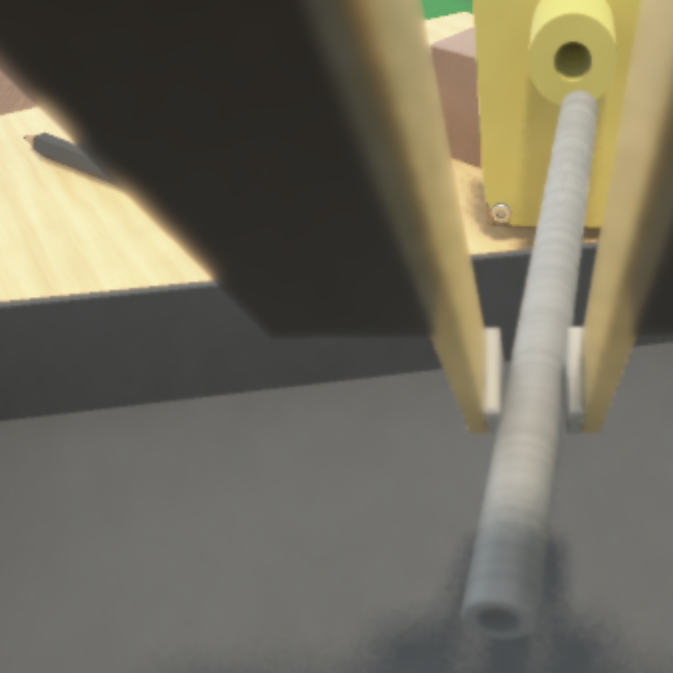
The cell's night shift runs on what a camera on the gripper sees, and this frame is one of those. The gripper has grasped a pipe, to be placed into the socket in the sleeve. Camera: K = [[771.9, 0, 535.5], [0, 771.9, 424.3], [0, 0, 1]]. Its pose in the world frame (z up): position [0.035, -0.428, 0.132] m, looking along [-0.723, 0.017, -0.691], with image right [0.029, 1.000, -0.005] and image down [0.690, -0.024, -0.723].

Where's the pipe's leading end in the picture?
(579, 109)
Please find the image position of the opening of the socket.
(572, 61)
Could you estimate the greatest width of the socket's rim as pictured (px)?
40
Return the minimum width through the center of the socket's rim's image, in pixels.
38
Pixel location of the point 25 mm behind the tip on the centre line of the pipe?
(571, 160)
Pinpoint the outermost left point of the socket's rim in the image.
(553, 62)
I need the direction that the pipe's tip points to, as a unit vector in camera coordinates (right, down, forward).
[0.11, -0.72, 0.69]
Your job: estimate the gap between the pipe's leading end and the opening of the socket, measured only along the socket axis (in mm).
17
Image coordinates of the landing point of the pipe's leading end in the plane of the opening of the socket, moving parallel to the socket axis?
(578, 82)
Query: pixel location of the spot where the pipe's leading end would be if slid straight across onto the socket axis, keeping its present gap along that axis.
(572, 87)
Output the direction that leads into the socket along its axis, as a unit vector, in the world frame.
[-1.00, 0.06, 0.00]
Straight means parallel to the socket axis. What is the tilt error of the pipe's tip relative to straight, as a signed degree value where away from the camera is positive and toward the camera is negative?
-2°
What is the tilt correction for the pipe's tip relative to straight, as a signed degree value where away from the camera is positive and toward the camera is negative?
+2°
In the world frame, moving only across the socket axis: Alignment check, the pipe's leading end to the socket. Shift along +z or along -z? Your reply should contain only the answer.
+z
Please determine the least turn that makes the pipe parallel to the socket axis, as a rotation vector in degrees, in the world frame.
[0, -3, 4]
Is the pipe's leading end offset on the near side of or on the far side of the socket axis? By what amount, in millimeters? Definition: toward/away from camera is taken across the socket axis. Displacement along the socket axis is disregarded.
5 mm to the far side
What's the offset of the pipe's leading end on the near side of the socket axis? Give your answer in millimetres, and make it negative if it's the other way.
-5
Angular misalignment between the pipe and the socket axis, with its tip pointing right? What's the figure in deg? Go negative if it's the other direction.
4
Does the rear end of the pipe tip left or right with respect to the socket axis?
Left
